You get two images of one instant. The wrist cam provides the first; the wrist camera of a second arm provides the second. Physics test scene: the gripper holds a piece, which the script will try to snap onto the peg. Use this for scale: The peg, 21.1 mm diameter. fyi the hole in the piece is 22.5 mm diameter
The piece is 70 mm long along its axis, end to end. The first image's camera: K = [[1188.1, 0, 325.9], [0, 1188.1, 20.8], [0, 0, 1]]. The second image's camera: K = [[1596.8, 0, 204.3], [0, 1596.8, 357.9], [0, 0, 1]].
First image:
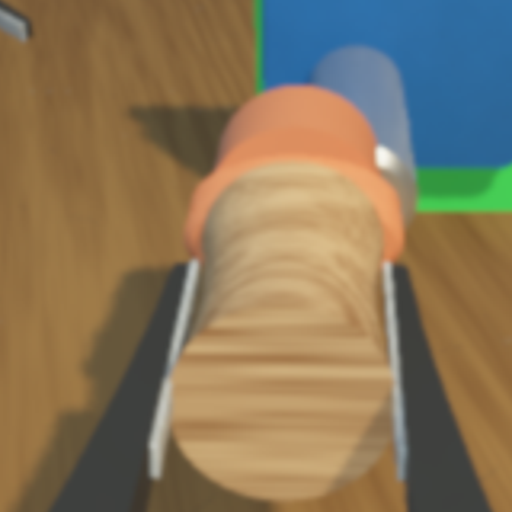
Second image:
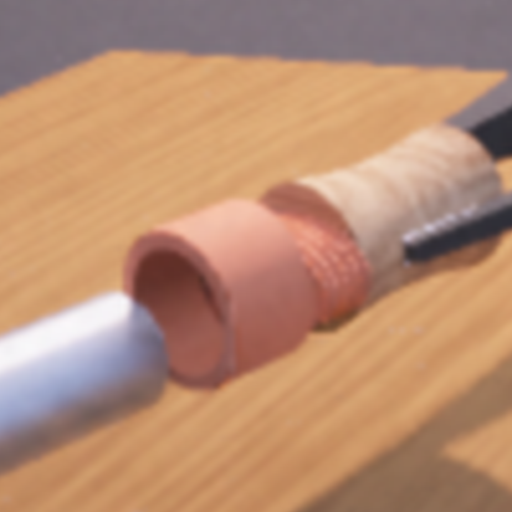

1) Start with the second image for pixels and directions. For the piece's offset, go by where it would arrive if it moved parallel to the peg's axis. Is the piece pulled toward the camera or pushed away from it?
pulled
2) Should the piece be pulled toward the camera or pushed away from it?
pushed
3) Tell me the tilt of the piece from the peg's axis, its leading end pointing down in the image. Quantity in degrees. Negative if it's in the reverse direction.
0.0
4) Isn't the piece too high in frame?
Yes
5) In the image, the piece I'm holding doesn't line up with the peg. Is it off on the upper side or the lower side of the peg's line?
upper
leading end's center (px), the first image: (298, 159)
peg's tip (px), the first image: (360, 203)
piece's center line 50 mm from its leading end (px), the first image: (288, 313)
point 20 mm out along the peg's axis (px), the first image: (362, 259)
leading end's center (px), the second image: (176, 312)
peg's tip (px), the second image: (135, 347)
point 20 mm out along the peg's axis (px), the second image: (219, 311)
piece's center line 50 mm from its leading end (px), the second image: (377, 227)
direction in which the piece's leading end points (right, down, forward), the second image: [-0.73, 0.33, -0.60]
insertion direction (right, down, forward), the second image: [-0.73, 0.33, -0.60]
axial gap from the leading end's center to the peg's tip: 0.7 mm
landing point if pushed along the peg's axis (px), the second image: (174, 313)
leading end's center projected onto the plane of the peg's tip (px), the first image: (299, 158)
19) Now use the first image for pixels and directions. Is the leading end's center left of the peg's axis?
yes
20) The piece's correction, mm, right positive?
11.1 mm
